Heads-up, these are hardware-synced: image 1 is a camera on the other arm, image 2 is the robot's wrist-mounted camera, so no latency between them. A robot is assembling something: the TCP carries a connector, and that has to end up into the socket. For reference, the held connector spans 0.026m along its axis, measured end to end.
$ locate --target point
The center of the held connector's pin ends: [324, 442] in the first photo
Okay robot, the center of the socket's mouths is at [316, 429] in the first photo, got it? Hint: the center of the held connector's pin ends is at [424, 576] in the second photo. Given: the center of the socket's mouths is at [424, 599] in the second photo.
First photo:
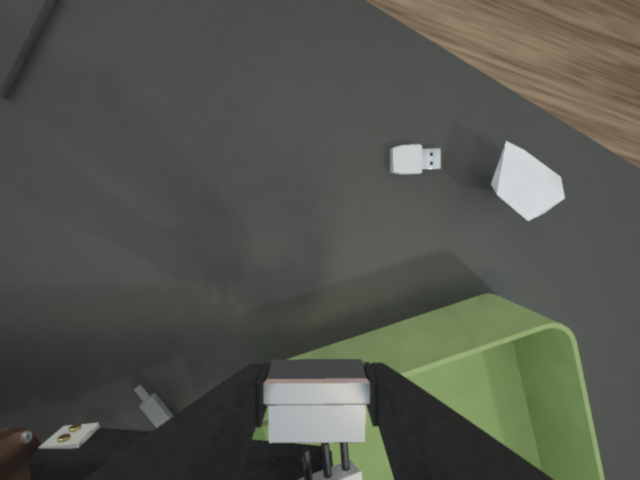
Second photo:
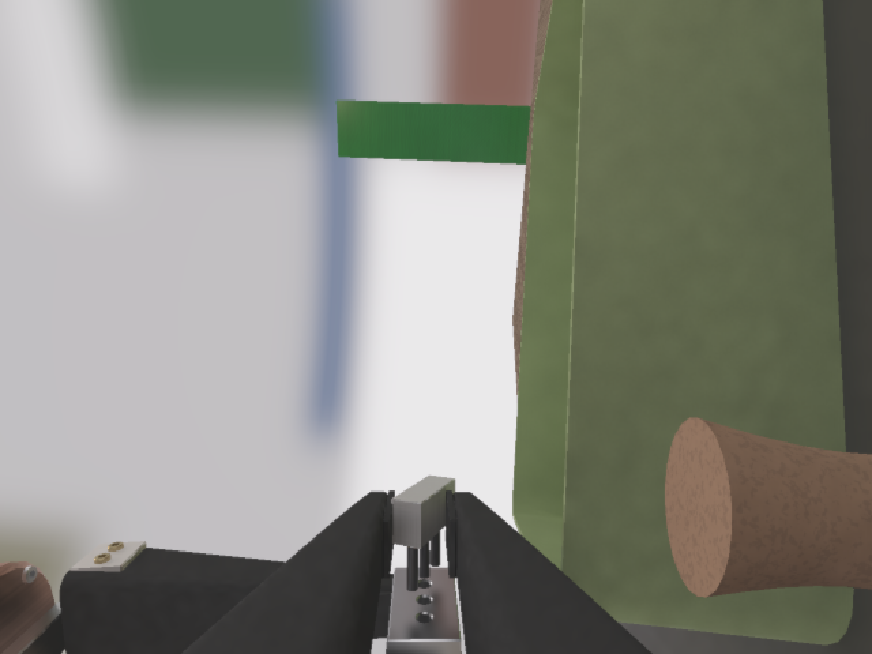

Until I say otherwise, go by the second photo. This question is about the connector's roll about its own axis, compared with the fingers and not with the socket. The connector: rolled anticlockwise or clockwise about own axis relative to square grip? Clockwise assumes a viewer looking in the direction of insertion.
Clockwise

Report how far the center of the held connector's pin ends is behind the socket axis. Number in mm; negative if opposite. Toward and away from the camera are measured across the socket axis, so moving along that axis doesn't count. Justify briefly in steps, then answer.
The second photo: leading end at [424, 576], socket at [424, 599]
The first photo: leading end at [324, 442], socket at [316, 429]
Let g be the gap along the axis, d the offset away from the second photo's camera, and s the offset to the right in the second photo
s ≈ 0.0 mm
In the second photo it looks 6.1 mm out along the axis: 0.85 g + 0.53 d = 6.1
In the first photo it looks 3.0 mm across the axis (right is positive): 1.0 d - 0.01 s = 3.0
Solving: g = 5.3 mm, d = 3.0 mm
Answer: 3.0

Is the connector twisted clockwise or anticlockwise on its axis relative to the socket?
Clockwise

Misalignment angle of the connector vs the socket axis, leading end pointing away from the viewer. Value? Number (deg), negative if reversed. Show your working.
If it were straight, the connector would be seen about 60° from end-on
It's seen about 65° from end-on
Its tail end leans 65 - 60 = 5° away from the viewer, so its leading end points toward the viewer
Answer: -5

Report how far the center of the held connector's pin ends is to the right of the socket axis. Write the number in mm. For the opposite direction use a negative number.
0.0

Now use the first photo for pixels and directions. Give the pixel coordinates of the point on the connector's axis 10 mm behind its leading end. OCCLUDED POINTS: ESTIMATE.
[327, 467]

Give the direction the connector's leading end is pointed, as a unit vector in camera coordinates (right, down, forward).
[-0.08, -0.99, -0.07]

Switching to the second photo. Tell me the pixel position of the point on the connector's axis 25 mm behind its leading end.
[425, 489]

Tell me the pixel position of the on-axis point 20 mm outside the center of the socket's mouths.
[424, 532]

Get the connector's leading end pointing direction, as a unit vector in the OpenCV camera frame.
[-0.01, 1.00, 0.02]

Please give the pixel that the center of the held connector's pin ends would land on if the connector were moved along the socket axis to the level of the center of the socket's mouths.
[424, 593]

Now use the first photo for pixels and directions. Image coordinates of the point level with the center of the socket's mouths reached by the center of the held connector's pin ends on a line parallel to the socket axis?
[324, 429]
